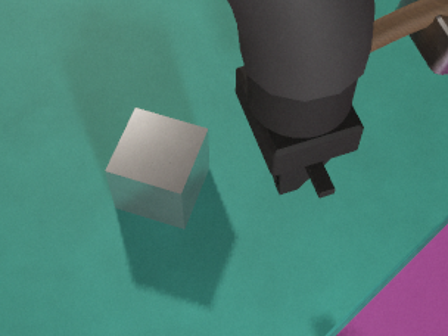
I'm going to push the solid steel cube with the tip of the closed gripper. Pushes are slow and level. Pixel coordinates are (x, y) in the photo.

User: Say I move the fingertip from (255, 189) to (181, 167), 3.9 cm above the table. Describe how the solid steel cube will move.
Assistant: It slides along with almost no turn.
